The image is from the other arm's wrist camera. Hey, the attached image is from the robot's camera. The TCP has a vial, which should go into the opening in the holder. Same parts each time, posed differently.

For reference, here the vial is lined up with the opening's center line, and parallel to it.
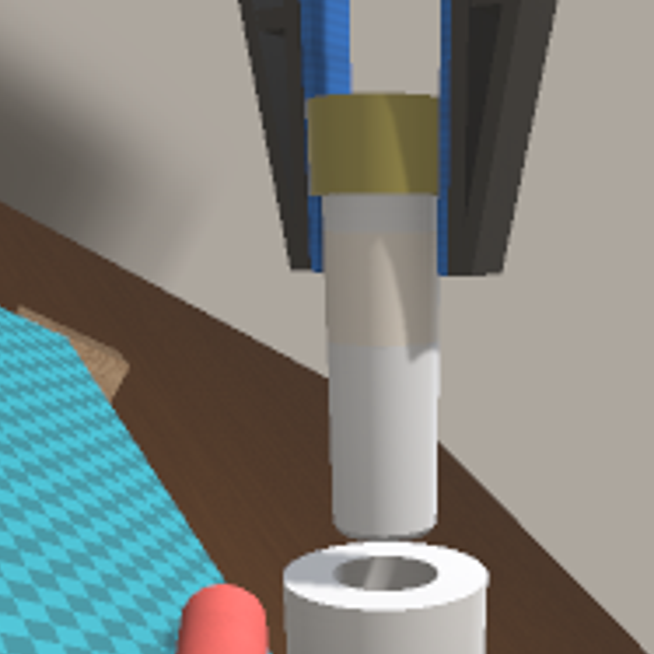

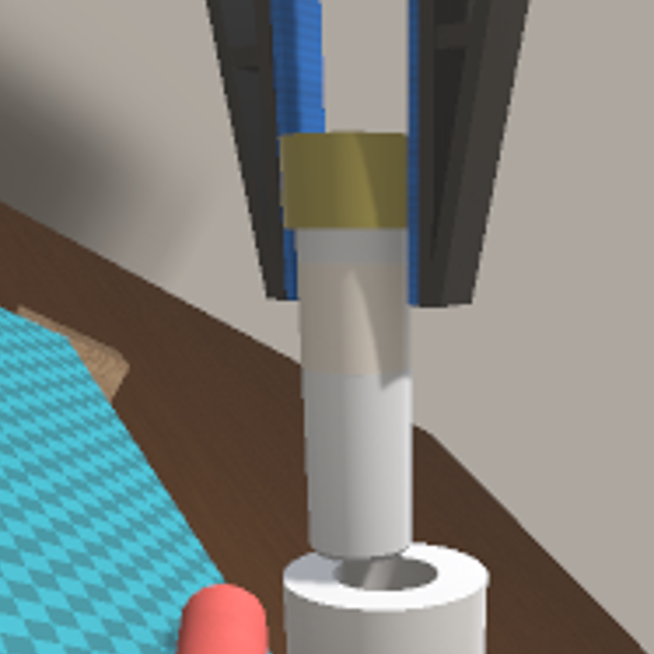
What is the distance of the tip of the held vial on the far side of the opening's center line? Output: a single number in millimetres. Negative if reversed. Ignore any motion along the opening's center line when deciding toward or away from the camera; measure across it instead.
2

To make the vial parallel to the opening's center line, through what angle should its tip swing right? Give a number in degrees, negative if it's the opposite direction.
0

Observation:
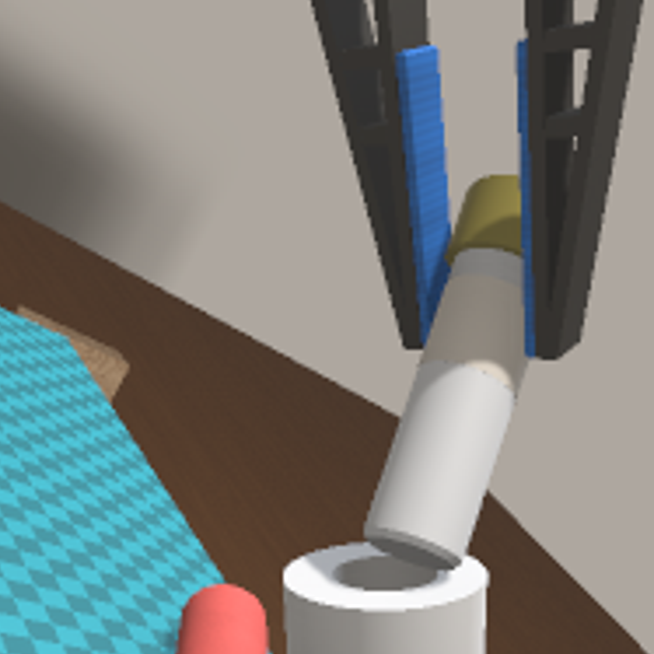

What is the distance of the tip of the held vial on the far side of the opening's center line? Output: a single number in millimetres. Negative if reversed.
-3

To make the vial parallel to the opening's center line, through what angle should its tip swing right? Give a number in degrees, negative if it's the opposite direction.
19

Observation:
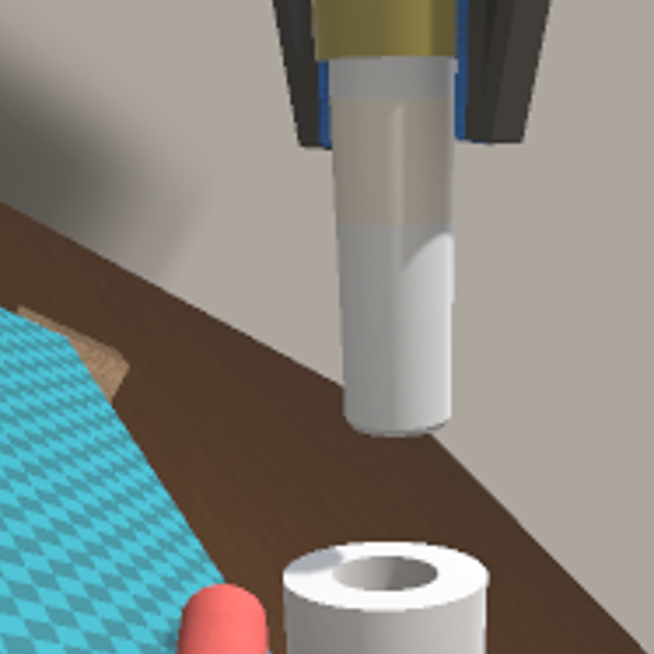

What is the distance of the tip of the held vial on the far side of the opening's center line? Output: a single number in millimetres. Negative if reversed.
3

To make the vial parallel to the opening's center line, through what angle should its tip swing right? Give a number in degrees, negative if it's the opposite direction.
-1

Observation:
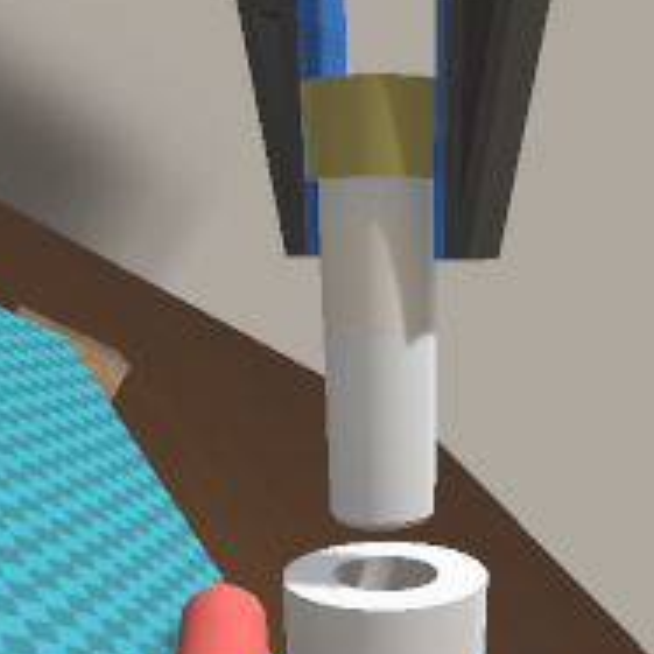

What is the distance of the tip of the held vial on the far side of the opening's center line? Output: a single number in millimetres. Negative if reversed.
0

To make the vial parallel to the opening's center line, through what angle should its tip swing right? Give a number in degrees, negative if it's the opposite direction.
0

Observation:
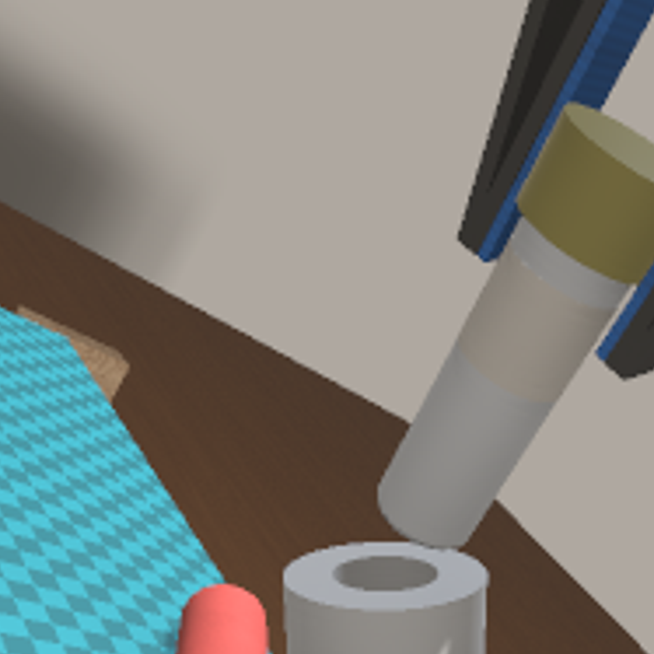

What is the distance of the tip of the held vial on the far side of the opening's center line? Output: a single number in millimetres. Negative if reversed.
-1

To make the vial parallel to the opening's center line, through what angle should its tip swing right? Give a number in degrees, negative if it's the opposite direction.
25

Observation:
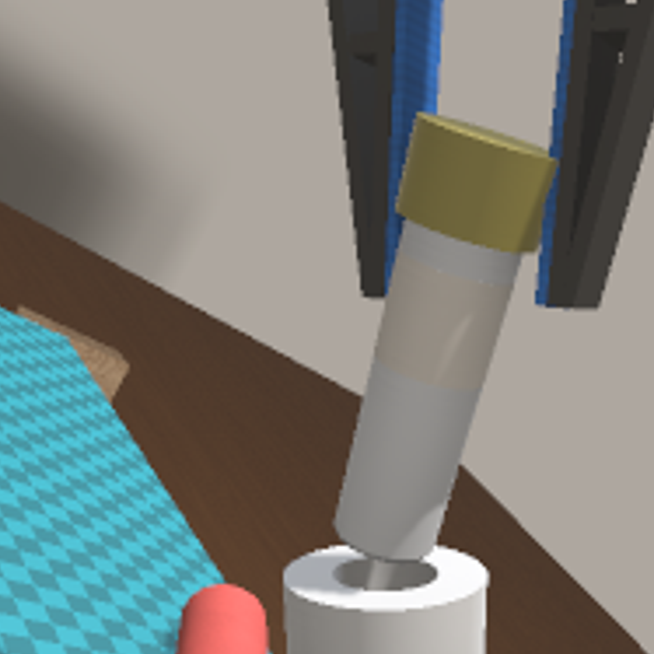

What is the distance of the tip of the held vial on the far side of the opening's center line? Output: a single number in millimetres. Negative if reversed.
0

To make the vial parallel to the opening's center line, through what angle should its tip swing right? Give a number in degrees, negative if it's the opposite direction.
14

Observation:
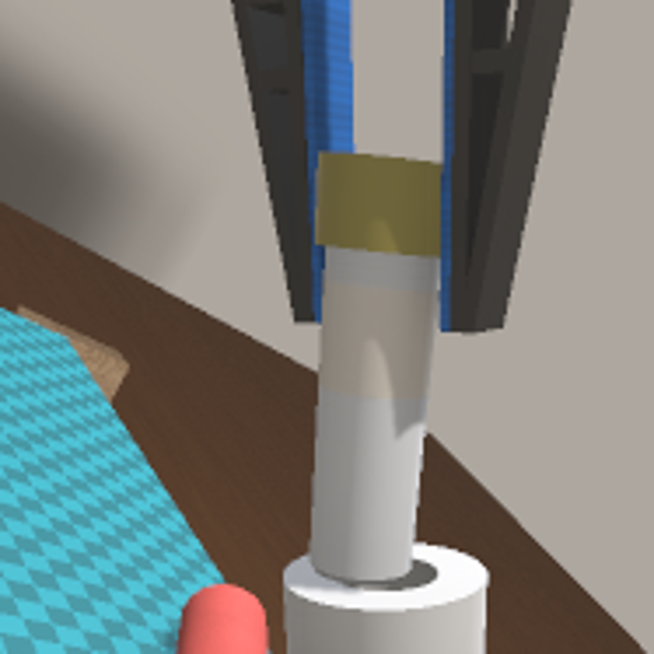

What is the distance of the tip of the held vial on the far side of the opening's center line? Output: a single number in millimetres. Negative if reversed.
-1

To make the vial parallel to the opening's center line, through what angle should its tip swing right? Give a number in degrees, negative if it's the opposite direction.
5
